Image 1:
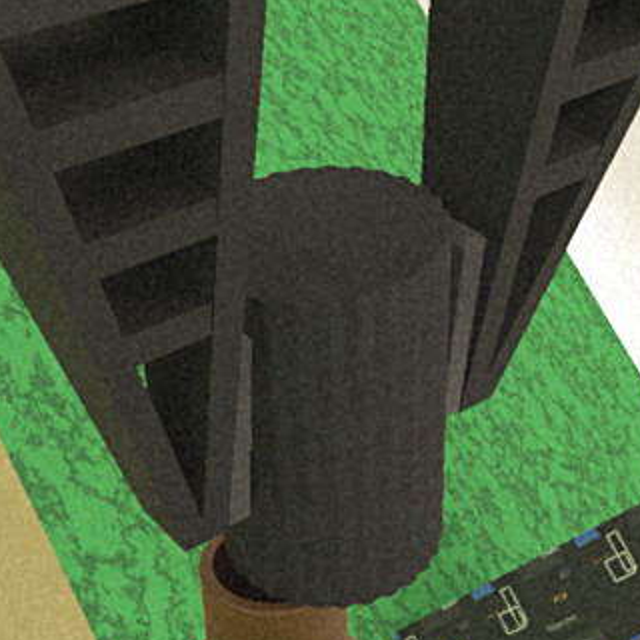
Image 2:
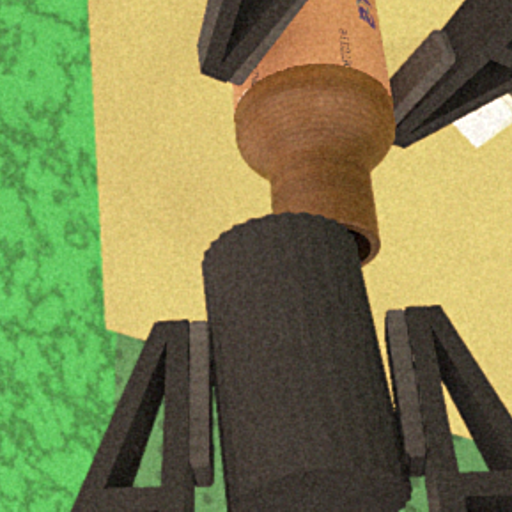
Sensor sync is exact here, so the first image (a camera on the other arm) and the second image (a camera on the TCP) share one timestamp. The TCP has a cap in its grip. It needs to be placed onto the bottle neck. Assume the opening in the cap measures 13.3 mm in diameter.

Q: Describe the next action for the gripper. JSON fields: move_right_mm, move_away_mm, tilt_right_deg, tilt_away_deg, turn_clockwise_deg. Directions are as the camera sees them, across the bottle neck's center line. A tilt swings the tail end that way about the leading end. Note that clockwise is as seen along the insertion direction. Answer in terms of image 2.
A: {"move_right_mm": 5.8, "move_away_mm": 0.8, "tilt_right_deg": -5, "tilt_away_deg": 2, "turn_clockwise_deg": 0}
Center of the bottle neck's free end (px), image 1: (273, 560)
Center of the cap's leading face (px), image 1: (331, 527)
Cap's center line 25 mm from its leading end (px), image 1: (317, 279)
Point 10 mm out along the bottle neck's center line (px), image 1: (268, 466)
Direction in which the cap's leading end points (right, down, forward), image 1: [0.13, 0.75, 0.65]
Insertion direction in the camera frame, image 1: [0.09, 0.80, 0.59]
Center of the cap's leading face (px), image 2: (278, 258)
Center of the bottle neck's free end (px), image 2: (327, 250)
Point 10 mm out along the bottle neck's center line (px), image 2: (335, 327)
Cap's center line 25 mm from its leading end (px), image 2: (313, 465)
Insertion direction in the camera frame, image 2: [-0.01, -0.76, 0.65]
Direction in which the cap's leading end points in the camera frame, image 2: [-0.09, -0.73, 0.68]
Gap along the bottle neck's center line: 1.0 mm
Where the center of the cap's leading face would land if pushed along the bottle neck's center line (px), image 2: (278, 250)
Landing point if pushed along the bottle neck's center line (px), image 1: (331, 536)
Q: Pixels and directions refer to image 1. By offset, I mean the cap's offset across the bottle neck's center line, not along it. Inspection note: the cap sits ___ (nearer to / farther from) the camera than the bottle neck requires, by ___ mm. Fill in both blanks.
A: Farther from, 3.0 mm
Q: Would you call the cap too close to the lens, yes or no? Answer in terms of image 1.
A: No
